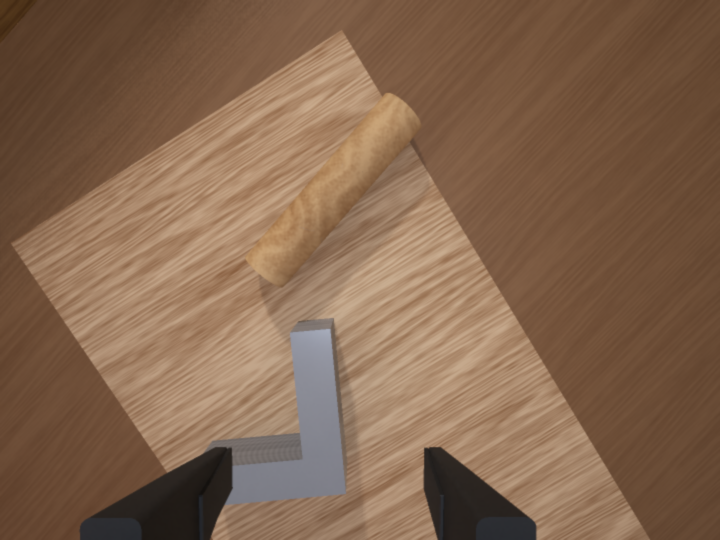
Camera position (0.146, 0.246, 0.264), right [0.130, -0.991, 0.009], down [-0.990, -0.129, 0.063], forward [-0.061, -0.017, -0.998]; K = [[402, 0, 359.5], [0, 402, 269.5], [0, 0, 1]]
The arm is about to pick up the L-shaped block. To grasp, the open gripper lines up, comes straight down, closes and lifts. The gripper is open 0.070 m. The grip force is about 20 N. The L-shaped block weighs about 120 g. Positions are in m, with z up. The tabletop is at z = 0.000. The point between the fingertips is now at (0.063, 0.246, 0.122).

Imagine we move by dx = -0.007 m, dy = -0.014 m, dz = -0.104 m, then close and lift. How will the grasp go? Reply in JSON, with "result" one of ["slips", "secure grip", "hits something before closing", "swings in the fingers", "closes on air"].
{"result": "hits something before closing"}

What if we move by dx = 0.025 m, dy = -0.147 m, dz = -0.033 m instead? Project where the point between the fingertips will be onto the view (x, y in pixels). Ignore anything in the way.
(662, 414)

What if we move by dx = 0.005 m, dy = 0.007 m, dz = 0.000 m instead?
(311, 452)
